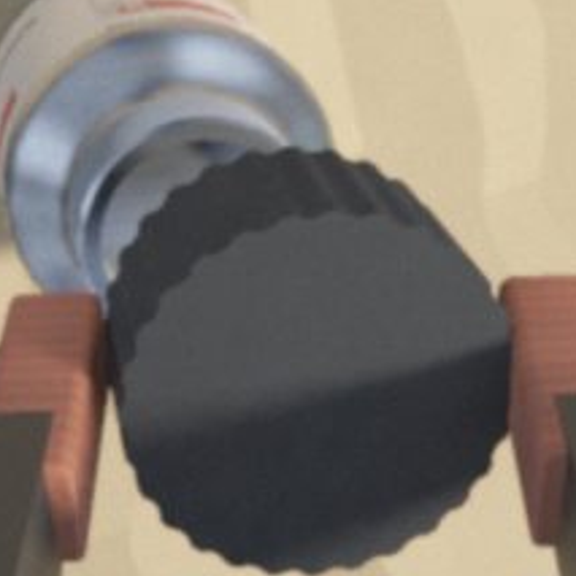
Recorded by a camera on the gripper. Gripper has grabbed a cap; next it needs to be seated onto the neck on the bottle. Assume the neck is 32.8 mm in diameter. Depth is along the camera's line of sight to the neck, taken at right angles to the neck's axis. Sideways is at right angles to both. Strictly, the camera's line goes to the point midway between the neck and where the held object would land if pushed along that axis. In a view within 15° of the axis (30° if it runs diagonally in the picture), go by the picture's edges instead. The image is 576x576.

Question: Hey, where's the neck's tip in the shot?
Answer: (202,237)
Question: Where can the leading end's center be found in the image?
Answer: (284,320)
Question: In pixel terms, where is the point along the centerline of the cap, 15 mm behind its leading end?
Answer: (313,382)
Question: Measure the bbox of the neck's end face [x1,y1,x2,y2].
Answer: [83, 122, 316, 347]
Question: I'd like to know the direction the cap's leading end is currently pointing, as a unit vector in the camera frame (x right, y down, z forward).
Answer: [-0.14, -0.40, 0.91]
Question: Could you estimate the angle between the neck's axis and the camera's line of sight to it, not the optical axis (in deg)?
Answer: 23.2
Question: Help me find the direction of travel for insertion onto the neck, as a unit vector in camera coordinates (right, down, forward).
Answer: [-0.19, -0.39, 0.90]
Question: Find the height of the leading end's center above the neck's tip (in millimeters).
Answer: 36
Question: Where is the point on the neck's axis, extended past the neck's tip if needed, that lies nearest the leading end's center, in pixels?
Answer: (266,352)
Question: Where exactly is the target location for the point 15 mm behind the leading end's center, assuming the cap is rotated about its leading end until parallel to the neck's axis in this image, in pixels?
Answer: (321,380)
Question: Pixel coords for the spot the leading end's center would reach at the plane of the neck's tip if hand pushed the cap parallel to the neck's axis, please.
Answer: (216,210)
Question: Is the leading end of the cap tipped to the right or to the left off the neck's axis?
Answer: right
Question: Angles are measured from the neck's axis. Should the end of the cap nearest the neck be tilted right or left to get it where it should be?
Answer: left
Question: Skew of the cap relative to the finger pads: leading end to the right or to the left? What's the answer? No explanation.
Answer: left
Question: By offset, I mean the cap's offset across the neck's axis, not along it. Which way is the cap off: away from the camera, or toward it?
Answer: toward
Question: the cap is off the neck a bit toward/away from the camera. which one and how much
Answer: toward, 2 mm
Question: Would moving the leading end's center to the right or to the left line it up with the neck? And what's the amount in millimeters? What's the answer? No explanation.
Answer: 3 mm left
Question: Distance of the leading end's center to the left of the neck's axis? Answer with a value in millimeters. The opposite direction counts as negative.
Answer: -3
